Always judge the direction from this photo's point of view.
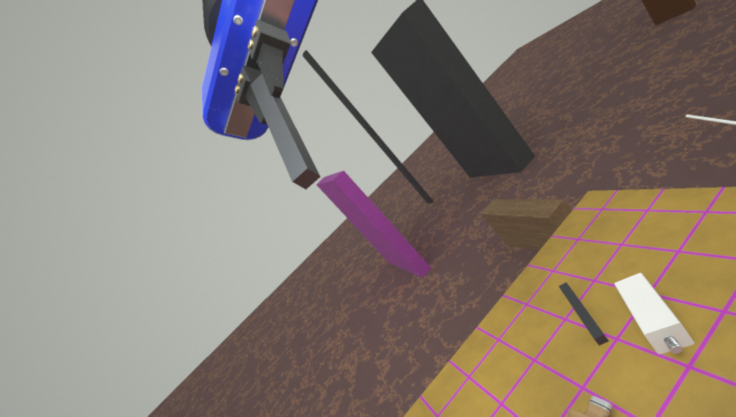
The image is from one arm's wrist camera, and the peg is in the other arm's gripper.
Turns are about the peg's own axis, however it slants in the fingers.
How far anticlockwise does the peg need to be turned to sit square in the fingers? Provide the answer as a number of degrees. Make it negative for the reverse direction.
26
